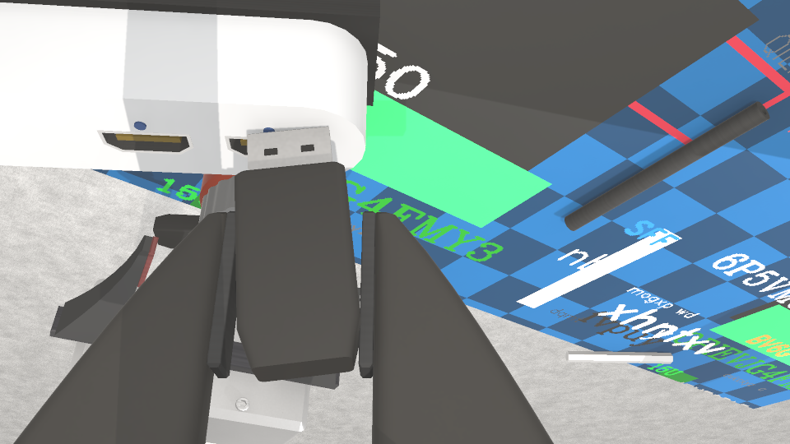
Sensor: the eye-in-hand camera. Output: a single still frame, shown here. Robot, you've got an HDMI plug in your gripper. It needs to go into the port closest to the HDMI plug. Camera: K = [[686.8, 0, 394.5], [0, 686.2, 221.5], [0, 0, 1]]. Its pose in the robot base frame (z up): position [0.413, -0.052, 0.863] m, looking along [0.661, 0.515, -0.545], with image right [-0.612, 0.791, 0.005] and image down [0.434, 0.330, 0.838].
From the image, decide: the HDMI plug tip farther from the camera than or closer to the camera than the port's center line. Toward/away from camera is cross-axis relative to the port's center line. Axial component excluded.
closer

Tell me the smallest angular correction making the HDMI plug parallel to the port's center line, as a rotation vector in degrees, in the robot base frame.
[6, 4, -1]

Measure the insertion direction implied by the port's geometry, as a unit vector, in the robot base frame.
[-0.06, -0.04, -1.00]

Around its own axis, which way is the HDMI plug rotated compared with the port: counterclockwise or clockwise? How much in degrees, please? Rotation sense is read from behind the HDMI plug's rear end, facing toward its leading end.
counterclockwise, 4°

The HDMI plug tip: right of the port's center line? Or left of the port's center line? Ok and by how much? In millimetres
right, 3.0 mm

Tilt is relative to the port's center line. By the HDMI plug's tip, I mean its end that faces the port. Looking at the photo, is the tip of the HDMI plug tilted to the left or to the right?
To the left.

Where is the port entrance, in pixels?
(271, 148)

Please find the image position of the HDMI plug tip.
(289, 136)

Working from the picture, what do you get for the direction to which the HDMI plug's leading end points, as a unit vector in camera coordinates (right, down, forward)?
[-0.12, -0.88, 0.46]

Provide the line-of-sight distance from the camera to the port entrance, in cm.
12.7 cm

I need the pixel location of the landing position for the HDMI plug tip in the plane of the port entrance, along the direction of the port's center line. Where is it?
(290, 132)

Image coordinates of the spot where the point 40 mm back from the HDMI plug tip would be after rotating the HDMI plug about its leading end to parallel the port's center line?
(269, 360)

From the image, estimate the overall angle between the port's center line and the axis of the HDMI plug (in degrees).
7°

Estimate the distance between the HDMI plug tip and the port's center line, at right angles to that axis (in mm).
6.3 mm
